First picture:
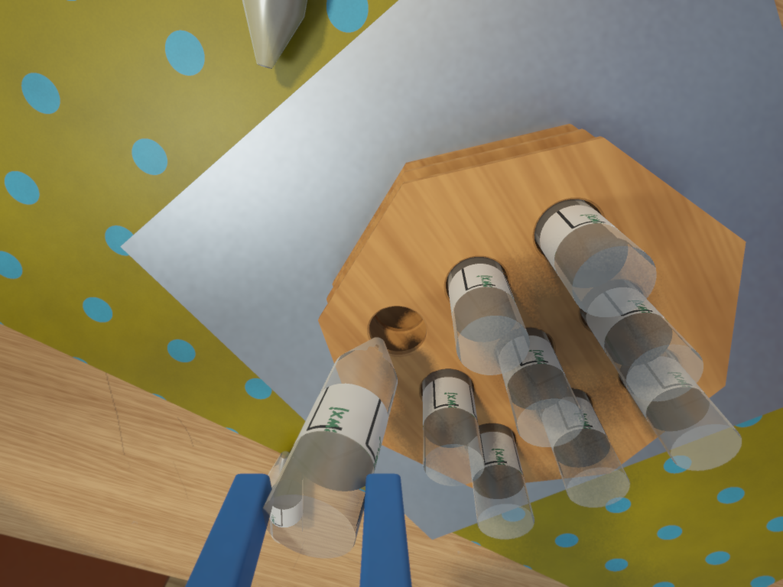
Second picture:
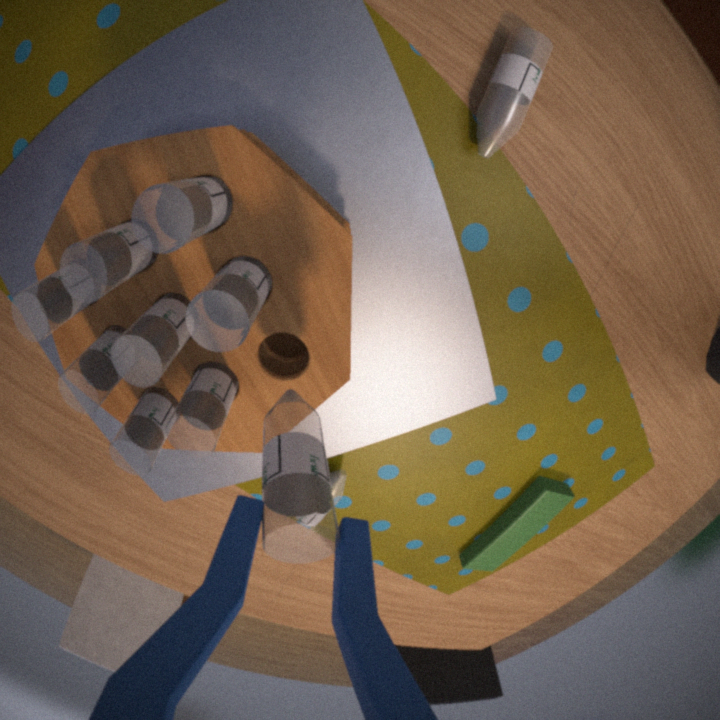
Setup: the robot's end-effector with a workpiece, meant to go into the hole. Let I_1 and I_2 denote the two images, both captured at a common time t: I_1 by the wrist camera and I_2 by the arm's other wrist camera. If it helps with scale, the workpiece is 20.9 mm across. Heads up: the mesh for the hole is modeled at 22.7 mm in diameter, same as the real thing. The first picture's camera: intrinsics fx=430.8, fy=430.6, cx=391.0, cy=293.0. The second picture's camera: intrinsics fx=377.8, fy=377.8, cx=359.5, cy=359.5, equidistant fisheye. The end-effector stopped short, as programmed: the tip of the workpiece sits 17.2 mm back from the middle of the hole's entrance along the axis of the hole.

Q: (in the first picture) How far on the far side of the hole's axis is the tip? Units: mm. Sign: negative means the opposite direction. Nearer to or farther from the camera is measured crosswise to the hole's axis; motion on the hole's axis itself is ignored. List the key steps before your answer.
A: The first picture: tip at (377, 343), hole at (397, 332)
The second picture: tip at (290, 394), hole at (282, 357)
Let g be the gap along the axis, d the offset away from the first picture's camera, and s the offset to the right in the first picture
s ≈ -6.8 mm
In the first picture it looks 4.5 mm out along the axis: 0.55 g + 0.83 d + 0.03 s = 4.5
In the second picture it looks 13.7 mm out along the axis: 0.5 g - 0.87 d - 0.04 s = 13.7
Solving: g = 17.1 mm, d = -5.6 mm
Answer: -5.6
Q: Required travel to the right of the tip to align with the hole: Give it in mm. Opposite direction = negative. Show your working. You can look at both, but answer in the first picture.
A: Tip at (377, 343), hole at (397, 332)
Gap along the axis ≈ 17.2 mm
Pushed straight in, it lands at (381, 317)
Its miss has a component of 17.6 px to the left
Scale that way ≈ 2.57 px/mm
Offset = 17.6 / 2.57 = 6.8 mm
Answer: 6.8
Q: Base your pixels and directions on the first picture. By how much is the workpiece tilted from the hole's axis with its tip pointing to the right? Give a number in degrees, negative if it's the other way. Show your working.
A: Tip at (377, 343)
50 mm back along its center line: (335, 456)
If it were straight, that would be at (360, 459)
The difference has a component of 25.7 px to the left
At about 4.01 px/mm, that's 25.7 / 4.01 = 6.4 mm
Its rear end leans asin(6.4 / 50) = 7° that way, so its tip points to the right
Answer: 7
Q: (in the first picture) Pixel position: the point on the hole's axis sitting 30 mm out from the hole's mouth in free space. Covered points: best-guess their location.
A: (393, 382)
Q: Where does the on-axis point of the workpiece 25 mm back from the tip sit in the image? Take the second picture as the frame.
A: (292, 436)
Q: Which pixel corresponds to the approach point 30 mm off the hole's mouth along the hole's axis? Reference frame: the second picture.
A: (273, 397)
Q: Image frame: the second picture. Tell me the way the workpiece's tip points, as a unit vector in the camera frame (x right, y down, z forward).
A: [-0.18, -0.51, 0.84]
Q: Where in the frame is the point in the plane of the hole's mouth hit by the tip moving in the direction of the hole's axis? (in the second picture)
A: (294, 372)
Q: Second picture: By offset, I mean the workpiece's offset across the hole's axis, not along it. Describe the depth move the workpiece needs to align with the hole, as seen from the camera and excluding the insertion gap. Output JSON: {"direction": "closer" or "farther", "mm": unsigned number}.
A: {"direction": "closer", "mm": 6.2}
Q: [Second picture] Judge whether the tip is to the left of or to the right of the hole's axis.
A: Right
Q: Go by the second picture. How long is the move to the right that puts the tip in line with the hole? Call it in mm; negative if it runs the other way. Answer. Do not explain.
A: -6.4
